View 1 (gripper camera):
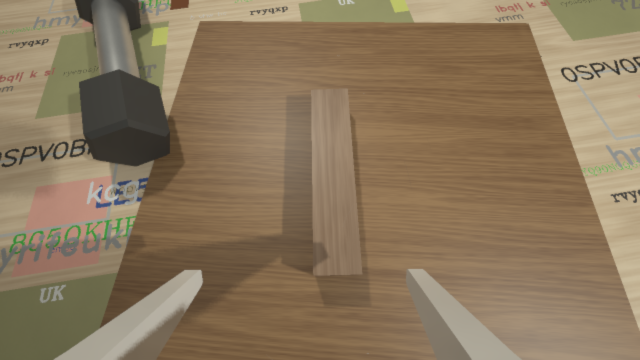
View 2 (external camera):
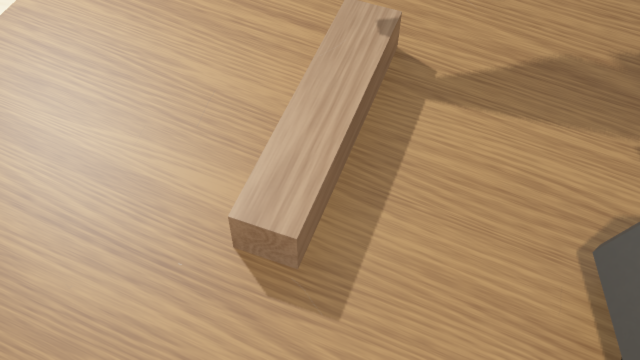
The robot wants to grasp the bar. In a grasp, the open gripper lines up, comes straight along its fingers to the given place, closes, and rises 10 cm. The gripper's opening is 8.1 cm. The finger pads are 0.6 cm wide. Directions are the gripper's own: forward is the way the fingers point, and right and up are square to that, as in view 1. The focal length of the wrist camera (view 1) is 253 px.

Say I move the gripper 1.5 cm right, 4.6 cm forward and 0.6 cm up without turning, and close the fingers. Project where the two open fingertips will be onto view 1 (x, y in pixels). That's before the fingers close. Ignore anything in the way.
(264, 217) and (407, 216)

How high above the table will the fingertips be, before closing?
2.5 cm

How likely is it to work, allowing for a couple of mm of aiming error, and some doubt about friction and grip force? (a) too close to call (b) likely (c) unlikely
a

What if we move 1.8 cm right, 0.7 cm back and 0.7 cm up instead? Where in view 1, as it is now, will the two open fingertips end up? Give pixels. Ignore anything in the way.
(239, 270) and (466, 269)

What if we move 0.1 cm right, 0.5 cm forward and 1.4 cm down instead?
(215, 298) and (403, 298)

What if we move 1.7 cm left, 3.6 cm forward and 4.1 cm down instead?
(212, 301) and (352, 301)

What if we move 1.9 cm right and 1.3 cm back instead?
(236, 298) and (473, 298)

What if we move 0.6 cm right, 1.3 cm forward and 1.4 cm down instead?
(231, 285) and (409, 285)

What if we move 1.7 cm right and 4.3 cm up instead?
(233, 169) and (462, 166)

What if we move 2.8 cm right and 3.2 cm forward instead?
(284, 239) and (443, 237)
